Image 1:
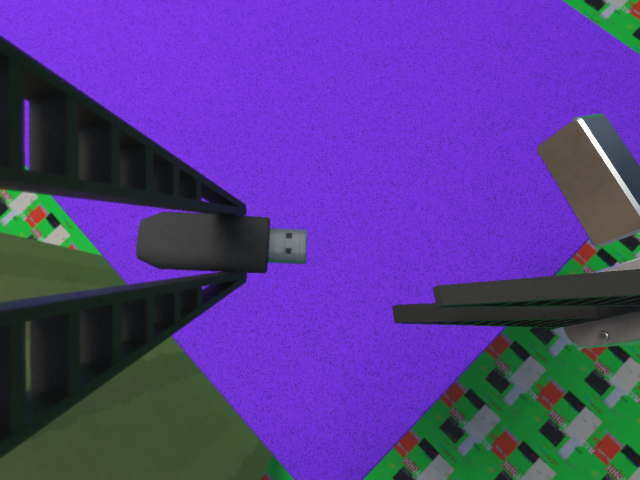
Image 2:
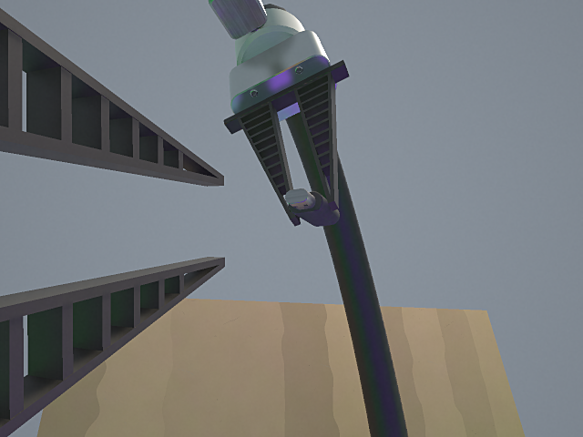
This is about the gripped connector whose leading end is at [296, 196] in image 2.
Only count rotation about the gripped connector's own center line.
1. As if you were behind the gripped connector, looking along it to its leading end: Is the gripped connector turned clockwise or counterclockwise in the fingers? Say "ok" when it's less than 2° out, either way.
Counterclockwise

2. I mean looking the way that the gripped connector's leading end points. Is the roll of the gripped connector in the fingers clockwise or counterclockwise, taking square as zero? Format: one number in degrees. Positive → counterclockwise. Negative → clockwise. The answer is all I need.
16

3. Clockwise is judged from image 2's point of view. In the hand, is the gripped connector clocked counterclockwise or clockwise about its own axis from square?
Clockwise

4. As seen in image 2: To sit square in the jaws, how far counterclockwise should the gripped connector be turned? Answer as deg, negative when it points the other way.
16
